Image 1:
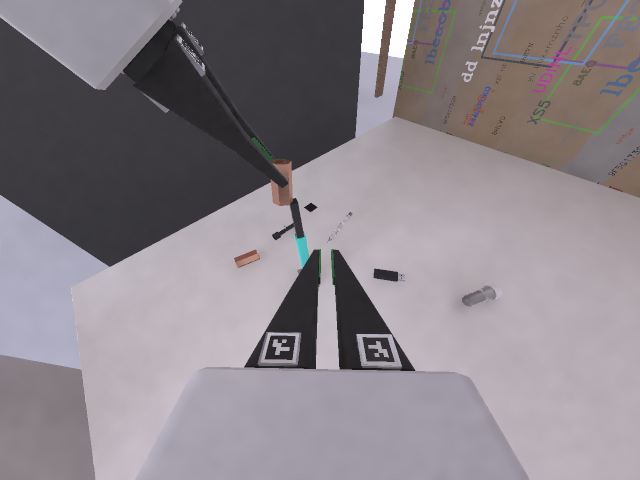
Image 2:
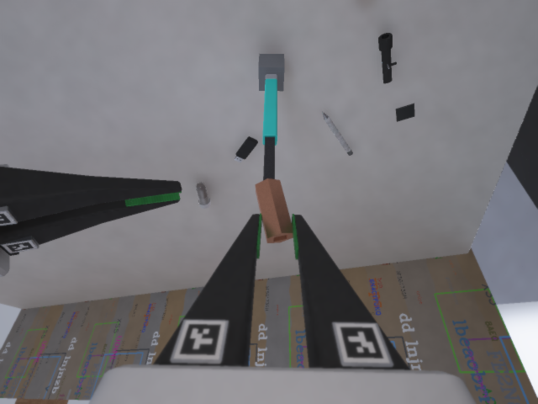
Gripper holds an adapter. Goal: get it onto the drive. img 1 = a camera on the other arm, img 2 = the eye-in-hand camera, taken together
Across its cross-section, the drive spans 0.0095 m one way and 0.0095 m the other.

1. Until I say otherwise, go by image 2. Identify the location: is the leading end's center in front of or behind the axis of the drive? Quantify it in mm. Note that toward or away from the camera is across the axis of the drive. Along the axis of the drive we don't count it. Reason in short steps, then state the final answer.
Image 2: leading end at [267, 185], drive at [268, 190]
Image 1: leading end at [283, 202], drive at [293, 201]
Let g be the gap along the axis, d the offset away from image 2's camera, and s the offset to the right in image 2
s ≈ -1.2 mm
In image 2 it looks -3.9 mm out along the axis: 0.79 g + 0.62 d = -3.9
In image 1 it looks -11.1 mm across the axis (right is positive): 0.99 d - 0.12 s = -11.1
Solving: g = 4.0 mm, d = -11.4 mm
Answer: in front, 11.4 mm

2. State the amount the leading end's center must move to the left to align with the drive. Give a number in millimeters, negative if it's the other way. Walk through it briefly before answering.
Leading end at [267, 185], drive at [268, 190]
Gap along the axis ≈ 3.9 mm
Pushed straight on, it lands at [267, 181]
Its miss has a component of 1.5 px to the left
Scale that way ≈ 1.25 px/mm
Offset = 1.5 / 1.25 = 1.2 mm
Answer: -1.2

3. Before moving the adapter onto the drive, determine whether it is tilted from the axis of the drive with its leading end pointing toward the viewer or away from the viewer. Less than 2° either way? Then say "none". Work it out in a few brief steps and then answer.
If it were straight, the adapter would be seen about 51° from end-on
It's seen about 62° from end-on
Its tail end leans 62 - 51 = 11° away from the viewer, so its leading end points toward the viewer
Answer: toward

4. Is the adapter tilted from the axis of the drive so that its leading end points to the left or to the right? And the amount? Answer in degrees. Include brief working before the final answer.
Leading end at [267, 185]
30 mm back along its center line: [276, 220]
If it were straight, that would be at [266, 218]
The difference has a component of 9.7 px to the right
At about 1.38 px/mm, that's 9.7 / 1.38 = 7.0 mm
Its tail end leans asin(7.0 / 30) = 13° that way, so its leading end points to the left
Answer: left, 13°
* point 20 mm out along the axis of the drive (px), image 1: [290, 187]
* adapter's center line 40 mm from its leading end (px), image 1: [280, 165]
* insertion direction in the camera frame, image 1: [0.06, 0.63, 0.78]
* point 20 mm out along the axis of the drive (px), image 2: [268, 210]
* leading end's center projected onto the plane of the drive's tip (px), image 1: [283, 204]

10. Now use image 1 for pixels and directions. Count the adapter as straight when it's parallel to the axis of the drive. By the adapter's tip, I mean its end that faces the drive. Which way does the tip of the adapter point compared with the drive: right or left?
Left

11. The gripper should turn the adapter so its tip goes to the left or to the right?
So the tip goes to the right.
